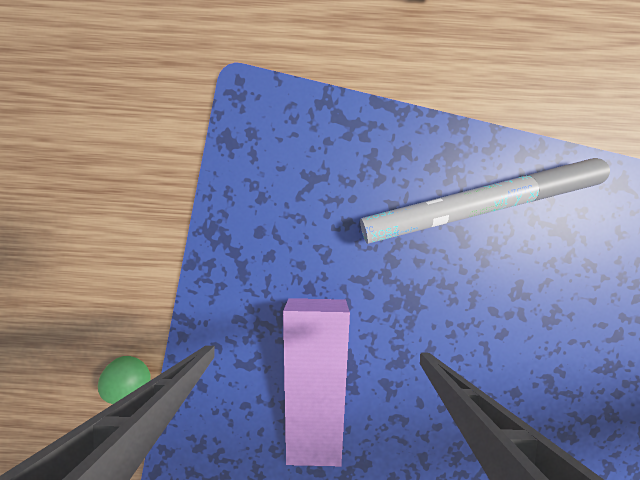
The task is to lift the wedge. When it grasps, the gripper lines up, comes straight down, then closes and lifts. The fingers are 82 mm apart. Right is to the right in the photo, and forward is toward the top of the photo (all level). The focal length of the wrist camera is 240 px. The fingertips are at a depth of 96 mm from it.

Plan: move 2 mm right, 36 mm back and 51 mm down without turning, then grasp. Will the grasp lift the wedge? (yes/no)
yes

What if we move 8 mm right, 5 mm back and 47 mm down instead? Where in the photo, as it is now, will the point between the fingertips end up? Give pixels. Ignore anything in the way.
(332, 318)
